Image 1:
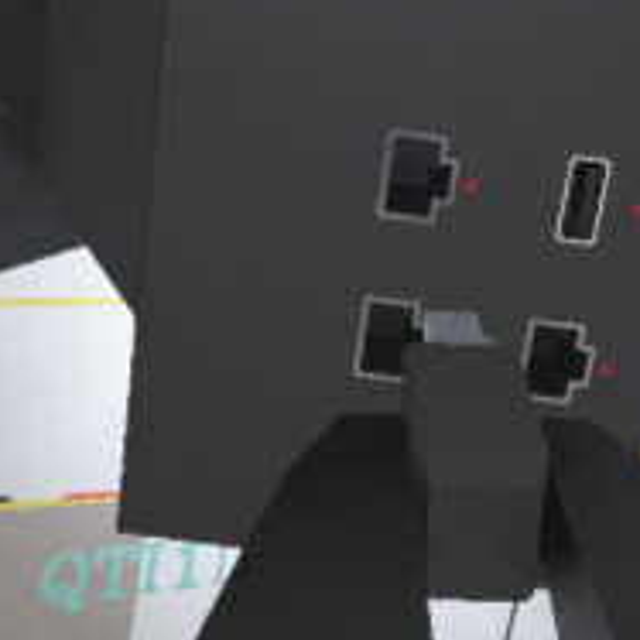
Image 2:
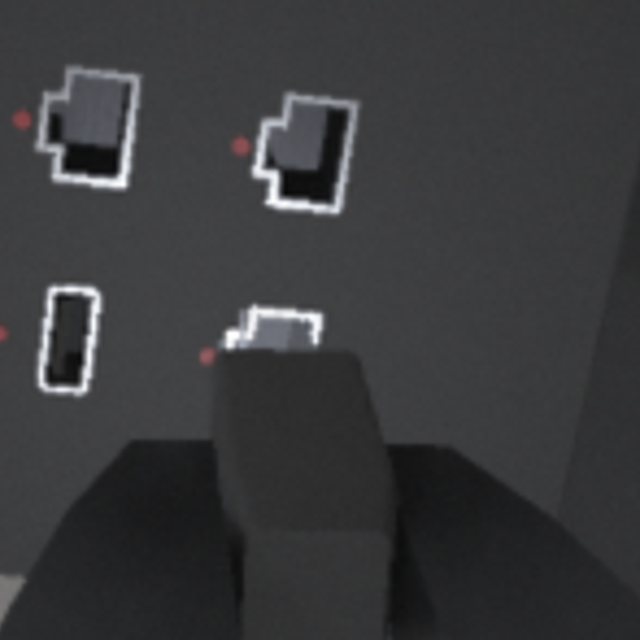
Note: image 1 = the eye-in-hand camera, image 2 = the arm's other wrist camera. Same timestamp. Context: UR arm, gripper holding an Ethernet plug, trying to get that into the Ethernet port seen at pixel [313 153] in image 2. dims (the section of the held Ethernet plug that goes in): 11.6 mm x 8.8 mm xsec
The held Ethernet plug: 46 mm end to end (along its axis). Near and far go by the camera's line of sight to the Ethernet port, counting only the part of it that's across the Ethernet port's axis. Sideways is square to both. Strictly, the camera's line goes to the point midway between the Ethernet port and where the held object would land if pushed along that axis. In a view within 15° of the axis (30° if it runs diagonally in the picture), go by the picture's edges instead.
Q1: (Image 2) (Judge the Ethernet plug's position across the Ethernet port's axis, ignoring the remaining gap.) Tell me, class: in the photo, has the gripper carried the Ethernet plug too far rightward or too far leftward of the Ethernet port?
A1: It has carried it too far leftward.

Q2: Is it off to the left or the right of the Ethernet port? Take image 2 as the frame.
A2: left

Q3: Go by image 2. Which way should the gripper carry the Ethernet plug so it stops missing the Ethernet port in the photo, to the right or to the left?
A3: It should carry it to the right.

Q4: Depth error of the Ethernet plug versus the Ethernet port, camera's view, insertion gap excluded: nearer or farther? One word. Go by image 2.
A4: farther

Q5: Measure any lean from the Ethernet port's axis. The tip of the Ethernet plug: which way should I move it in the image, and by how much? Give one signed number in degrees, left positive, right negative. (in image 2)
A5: 2°

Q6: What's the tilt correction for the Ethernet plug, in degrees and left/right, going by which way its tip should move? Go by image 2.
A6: 2° left

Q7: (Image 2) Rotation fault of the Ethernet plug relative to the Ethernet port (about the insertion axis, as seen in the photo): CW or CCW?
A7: CCW

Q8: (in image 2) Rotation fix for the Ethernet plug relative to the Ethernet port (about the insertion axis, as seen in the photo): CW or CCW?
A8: CW
